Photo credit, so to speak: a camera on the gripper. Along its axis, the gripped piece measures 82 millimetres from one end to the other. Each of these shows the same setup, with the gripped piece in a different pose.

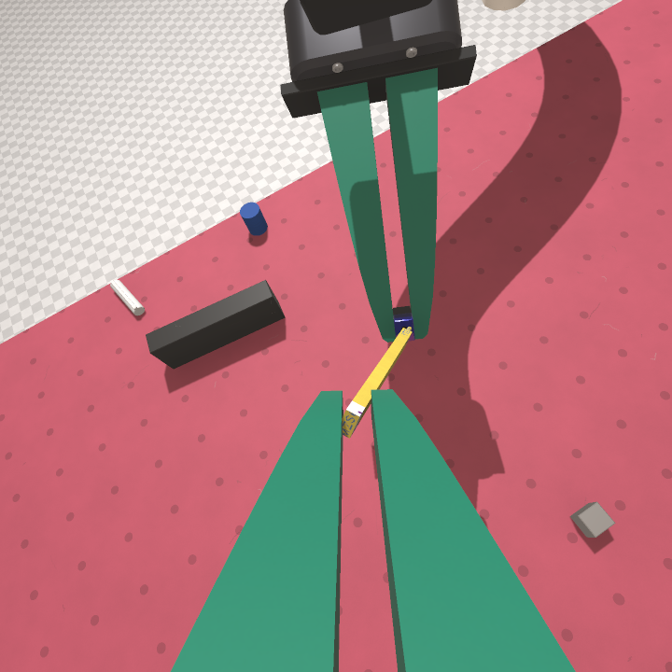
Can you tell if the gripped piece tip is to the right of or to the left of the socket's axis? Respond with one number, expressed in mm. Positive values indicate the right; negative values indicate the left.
2
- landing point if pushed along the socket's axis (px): (408, 327)
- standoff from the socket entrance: 5 mm

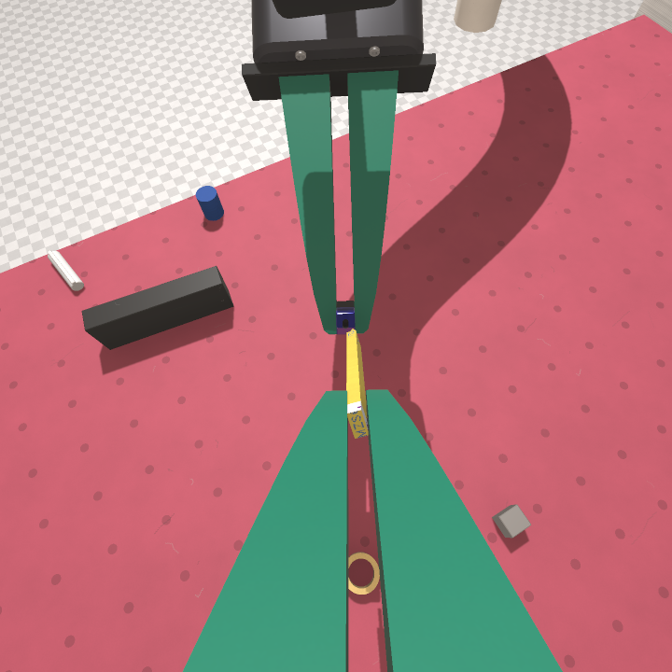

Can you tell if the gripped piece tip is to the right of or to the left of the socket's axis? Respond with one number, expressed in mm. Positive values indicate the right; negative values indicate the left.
4

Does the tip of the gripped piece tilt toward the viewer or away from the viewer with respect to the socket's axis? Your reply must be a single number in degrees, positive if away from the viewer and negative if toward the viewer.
0
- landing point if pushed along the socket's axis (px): (353, 330)
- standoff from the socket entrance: 4 mm
